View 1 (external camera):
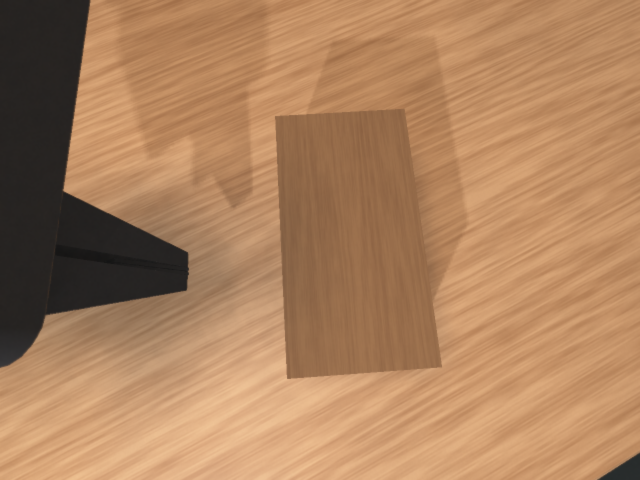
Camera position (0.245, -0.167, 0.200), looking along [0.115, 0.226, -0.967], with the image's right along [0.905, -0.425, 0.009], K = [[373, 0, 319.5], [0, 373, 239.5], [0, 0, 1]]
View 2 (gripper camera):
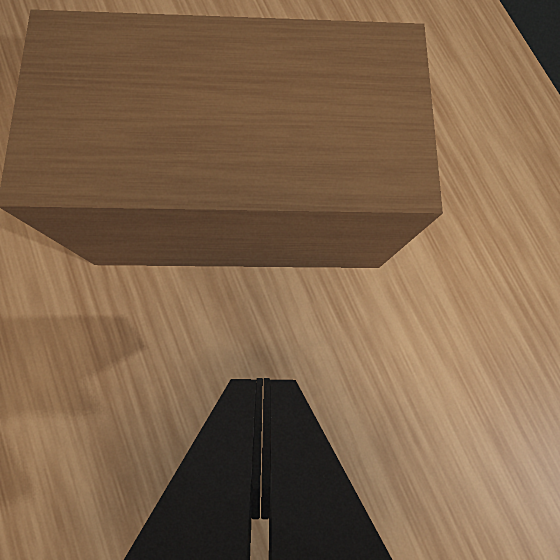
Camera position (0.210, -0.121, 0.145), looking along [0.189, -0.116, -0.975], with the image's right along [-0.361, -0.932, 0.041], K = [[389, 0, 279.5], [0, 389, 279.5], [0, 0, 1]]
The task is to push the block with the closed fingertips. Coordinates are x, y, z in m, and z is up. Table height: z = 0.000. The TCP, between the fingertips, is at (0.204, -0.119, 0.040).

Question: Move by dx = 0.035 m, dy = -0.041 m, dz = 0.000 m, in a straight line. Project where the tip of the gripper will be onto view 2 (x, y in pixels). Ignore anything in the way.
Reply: (352, 221)

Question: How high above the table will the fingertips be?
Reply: 0.040 m

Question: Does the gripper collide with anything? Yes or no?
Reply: Yes
